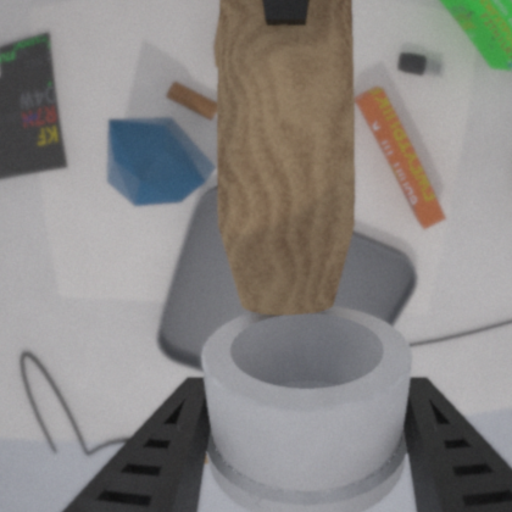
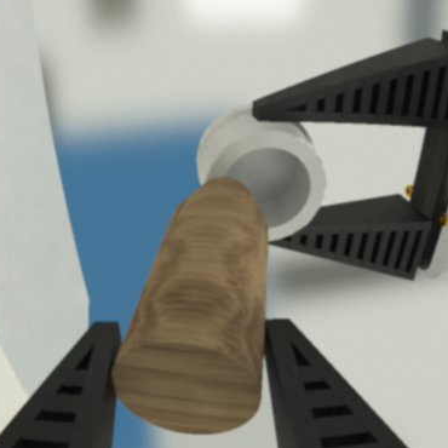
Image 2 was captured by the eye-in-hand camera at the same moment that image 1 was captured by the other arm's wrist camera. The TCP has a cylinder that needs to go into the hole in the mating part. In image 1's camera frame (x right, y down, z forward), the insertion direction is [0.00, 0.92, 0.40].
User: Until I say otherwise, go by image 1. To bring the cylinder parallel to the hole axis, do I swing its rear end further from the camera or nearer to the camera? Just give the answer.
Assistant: nearer
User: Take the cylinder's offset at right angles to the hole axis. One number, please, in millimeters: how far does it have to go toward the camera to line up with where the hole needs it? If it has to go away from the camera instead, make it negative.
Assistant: +12.2 mm
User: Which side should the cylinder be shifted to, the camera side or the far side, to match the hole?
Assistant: The camera side, 12.2 mm.
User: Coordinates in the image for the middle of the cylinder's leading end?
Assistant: (287, 303)
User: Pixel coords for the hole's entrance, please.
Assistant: (307, 345)
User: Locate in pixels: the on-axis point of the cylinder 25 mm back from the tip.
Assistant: (286, 169)
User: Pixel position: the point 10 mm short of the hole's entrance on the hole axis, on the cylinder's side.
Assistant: (307, 289)
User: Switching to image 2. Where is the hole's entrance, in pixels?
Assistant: (266, 189)
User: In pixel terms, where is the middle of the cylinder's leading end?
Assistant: (224, 205)
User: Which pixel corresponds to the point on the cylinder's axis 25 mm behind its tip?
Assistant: (213, 257)
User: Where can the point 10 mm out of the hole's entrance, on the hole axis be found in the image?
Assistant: (273, 206)
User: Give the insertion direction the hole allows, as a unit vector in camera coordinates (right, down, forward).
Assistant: [-0.05, -0.55, 0.84]
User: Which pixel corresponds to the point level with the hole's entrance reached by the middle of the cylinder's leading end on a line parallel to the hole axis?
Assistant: (223, 201)
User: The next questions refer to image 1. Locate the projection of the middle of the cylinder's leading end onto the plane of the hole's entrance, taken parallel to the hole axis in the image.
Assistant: (287, 314)
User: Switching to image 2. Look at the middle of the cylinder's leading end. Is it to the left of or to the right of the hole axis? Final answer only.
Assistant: left
